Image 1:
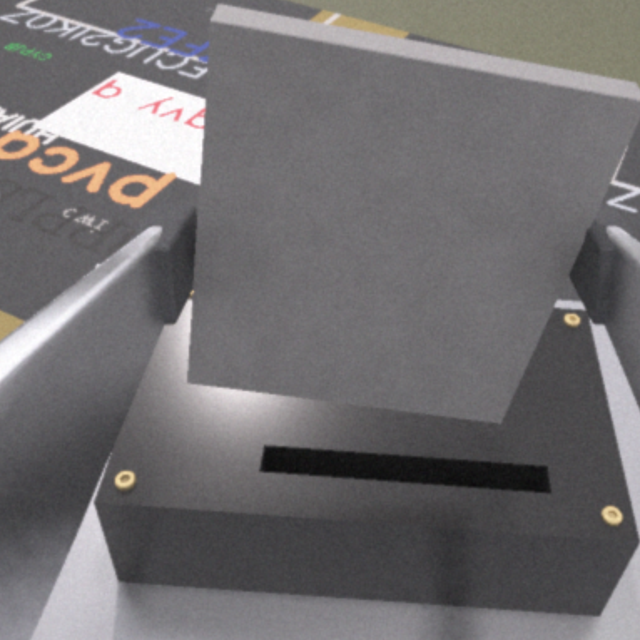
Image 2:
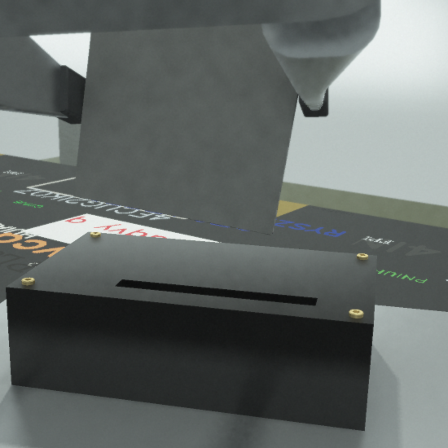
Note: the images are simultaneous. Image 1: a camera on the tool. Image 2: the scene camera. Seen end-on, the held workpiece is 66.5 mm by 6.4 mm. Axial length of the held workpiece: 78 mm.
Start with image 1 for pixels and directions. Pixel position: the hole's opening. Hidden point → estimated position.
[406, 468]
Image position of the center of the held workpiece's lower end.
[348, 392]
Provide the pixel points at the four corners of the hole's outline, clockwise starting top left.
[264, 444], [547, 465], [551, 493], [258, 472]
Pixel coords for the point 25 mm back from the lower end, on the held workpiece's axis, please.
[370, 308]
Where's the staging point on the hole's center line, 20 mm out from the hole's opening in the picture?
[414, 415]
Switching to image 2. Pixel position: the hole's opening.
[214, 292]
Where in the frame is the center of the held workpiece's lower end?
[172, 213]
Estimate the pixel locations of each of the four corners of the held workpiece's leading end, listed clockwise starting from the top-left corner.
[73, 196], [80, 193], [273, 230], [271, 235]
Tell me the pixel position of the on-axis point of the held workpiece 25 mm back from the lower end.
[183, 138]
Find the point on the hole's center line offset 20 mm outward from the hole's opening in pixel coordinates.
[215, 234]
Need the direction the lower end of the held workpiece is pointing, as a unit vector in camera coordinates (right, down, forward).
[-0.15, 0.95, 0.26]
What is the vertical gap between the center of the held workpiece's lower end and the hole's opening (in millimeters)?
25.7
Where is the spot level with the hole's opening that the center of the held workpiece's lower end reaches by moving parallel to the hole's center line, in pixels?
[172, 287]
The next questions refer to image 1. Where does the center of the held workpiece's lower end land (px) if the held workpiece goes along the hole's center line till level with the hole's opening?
[343, 463]
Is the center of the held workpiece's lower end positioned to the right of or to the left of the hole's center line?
left
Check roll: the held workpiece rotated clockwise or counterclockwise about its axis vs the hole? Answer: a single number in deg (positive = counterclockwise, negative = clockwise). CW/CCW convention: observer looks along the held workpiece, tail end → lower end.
2
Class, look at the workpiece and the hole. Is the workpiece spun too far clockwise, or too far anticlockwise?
anticlockwise
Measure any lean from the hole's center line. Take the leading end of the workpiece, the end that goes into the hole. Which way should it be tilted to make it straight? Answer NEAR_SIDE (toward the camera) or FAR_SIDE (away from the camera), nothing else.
FAR_SIDE
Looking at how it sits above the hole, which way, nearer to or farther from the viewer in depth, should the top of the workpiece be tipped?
Toward the viewer
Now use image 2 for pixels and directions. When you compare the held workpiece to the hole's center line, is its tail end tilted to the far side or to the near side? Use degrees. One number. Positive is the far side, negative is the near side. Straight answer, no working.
0
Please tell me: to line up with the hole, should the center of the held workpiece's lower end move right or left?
right
